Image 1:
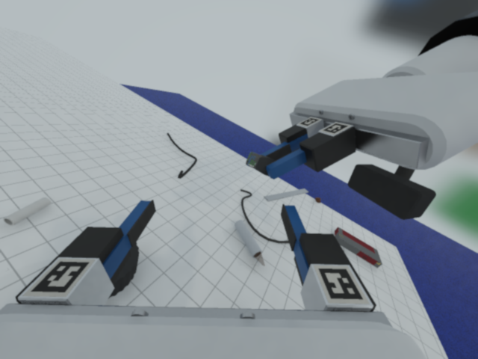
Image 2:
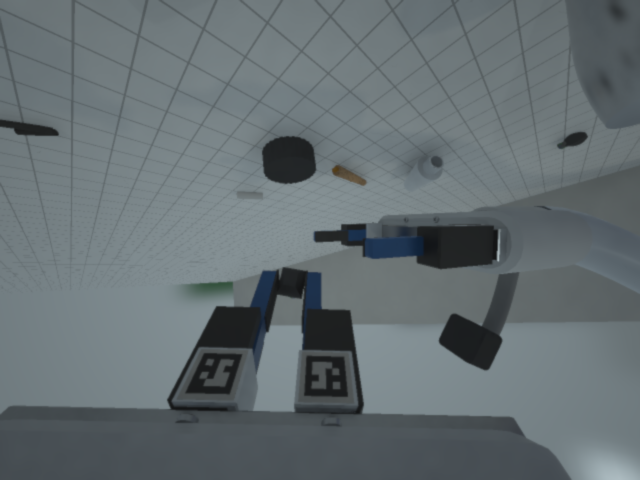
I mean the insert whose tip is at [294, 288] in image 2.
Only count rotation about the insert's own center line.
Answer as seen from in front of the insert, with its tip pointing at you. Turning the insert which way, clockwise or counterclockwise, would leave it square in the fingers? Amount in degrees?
Clockwise, 8°
